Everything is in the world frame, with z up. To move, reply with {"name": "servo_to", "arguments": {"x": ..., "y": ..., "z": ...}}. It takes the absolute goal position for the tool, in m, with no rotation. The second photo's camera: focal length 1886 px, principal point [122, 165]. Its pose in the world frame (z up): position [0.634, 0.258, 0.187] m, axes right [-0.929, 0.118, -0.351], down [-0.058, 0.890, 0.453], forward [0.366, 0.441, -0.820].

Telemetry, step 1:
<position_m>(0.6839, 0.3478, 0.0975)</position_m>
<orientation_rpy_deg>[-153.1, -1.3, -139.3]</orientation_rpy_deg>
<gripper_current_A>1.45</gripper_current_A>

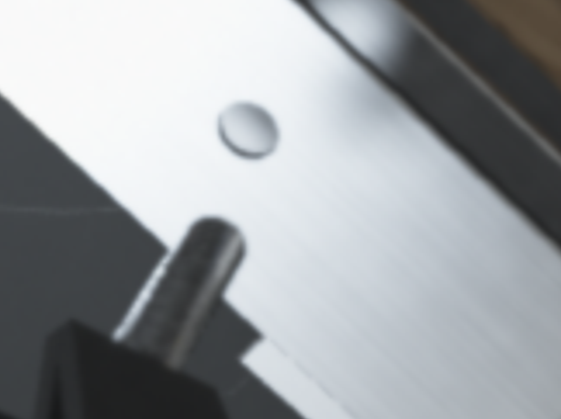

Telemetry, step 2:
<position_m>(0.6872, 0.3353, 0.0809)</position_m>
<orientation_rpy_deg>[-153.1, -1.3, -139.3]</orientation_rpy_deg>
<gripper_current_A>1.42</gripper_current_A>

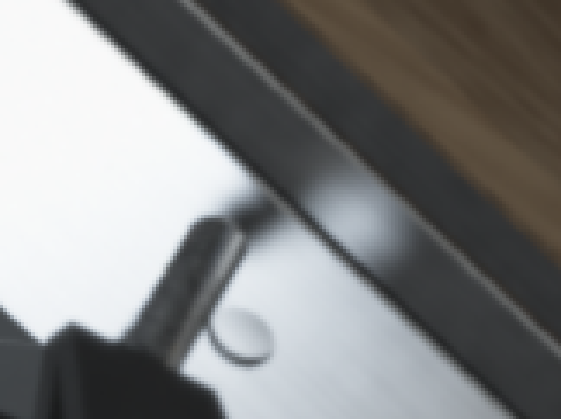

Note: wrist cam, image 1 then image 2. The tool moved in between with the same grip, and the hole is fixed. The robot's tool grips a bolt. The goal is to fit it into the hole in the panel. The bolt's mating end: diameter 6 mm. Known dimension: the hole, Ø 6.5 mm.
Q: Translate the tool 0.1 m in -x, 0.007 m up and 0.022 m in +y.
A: {"name": "servo_to", "arguments": {"x": 0.5872, "y": 0.3573, "z": 0.0879}}
